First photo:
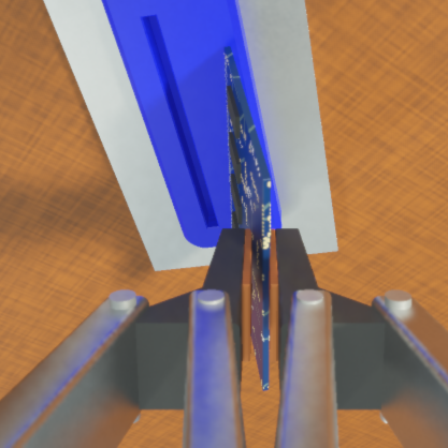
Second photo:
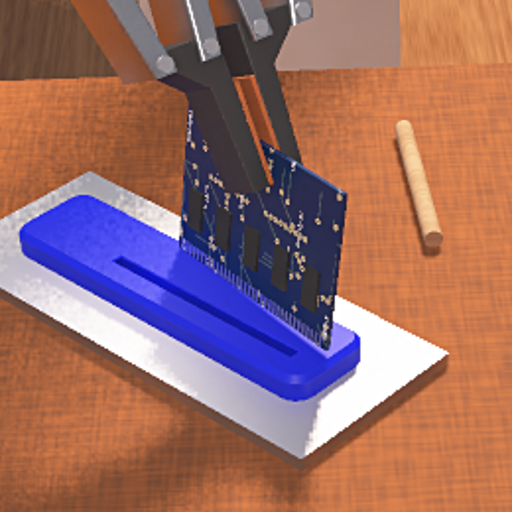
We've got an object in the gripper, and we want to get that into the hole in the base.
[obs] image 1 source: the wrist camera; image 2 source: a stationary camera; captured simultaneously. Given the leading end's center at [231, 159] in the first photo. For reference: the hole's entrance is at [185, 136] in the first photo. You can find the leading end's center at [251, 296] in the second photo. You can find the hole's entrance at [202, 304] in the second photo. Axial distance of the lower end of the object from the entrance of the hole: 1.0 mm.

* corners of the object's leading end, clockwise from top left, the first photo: [224, 51], [230, 50], [237, 243], [232, 244]
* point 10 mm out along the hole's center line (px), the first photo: [181, 160]
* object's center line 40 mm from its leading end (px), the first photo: [258, 268]
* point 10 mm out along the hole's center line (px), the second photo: [200, 276]
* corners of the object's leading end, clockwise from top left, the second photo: [181, 249], [185, 248], [326, 348], [322, 349]
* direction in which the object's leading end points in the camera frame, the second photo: [-0.12, 0.84, 0.53]
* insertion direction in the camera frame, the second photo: [0.00, 0.76, 0.64]
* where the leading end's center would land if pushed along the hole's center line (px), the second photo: [251, 299]
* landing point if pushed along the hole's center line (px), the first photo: [231, 156]

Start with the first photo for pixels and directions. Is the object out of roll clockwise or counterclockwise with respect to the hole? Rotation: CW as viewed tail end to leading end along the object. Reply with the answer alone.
clockwise

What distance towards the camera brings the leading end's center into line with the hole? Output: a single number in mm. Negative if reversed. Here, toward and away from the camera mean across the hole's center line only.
+6.1

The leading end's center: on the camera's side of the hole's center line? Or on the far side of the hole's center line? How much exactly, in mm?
far side, 6.1 mm

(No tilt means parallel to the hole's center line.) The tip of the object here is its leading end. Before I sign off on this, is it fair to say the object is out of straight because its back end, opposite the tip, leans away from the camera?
No

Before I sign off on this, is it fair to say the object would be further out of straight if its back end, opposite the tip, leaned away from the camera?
No

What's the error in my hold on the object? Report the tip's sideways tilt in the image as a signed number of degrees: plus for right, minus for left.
-10°

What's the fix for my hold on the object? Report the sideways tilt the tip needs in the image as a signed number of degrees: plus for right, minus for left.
10°
